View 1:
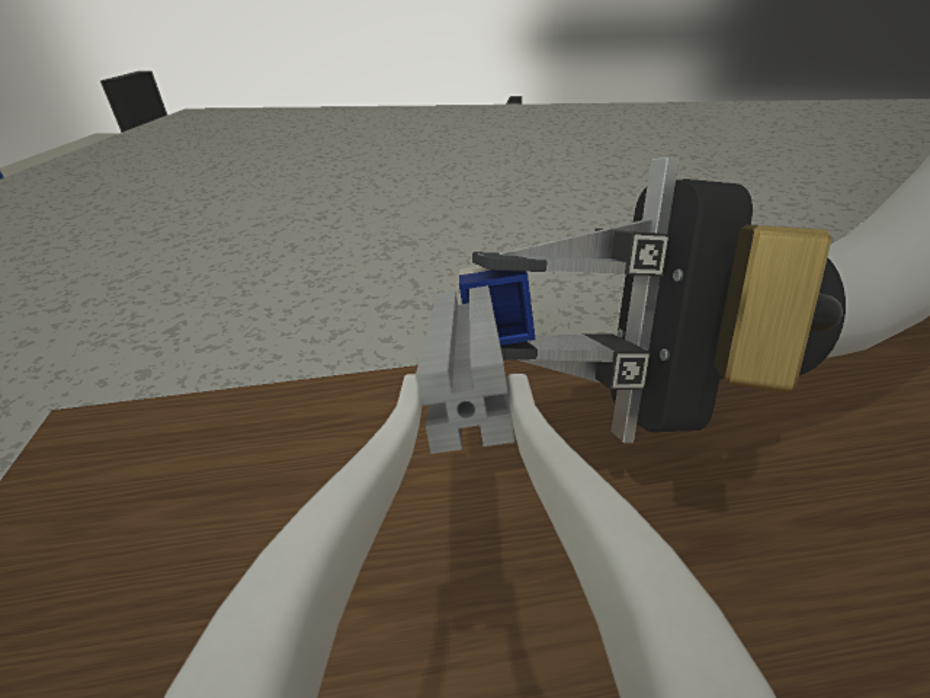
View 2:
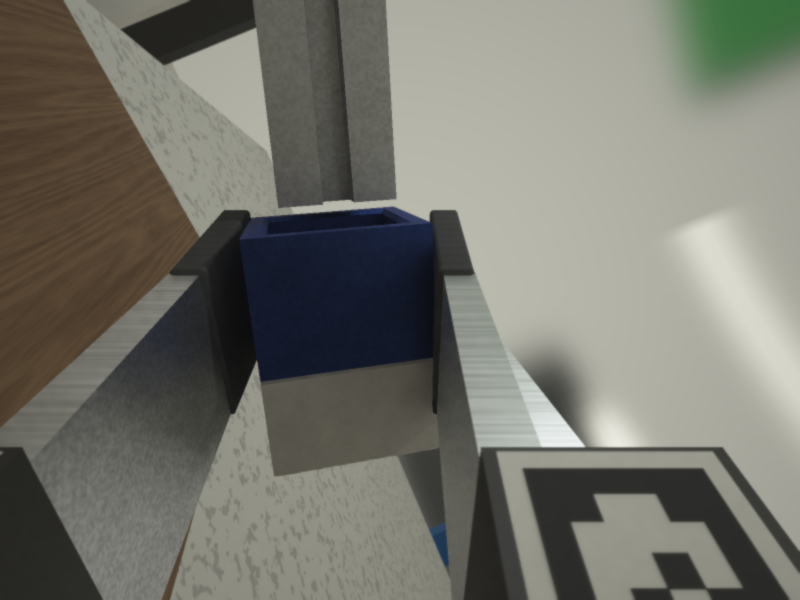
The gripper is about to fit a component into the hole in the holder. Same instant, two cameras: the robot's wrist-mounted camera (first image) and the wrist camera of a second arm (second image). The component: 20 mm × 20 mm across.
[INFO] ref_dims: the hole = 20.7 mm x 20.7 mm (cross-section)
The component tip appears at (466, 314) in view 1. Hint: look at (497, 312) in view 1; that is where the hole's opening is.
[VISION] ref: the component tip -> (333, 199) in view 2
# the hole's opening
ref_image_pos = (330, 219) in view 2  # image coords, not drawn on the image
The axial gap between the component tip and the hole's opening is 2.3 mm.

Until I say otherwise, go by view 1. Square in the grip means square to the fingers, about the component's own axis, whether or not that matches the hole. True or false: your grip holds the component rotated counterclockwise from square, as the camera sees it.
True
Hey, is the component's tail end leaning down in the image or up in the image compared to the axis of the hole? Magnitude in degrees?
0 degrees
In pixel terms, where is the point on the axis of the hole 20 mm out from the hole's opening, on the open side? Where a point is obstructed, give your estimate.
(501, 326)
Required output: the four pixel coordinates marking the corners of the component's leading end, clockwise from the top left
(436, 293), (488, 285), (495, 335), (445, 342)
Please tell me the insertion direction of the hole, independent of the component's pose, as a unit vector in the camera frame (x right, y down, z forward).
[0.00, -0.31, 0.95]
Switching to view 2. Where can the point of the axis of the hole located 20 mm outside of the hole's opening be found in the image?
(318, 89)
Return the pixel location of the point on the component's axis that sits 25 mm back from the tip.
(320, 52)
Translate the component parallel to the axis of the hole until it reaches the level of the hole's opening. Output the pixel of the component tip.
(334, 211)
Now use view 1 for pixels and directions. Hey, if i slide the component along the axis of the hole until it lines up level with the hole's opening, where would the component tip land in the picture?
(466, 313)
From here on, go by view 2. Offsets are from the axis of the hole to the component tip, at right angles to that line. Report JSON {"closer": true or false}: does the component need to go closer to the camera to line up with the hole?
{"closer": true}
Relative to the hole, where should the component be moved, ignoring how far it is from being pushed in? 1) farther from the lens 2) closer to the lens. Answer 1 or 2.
2
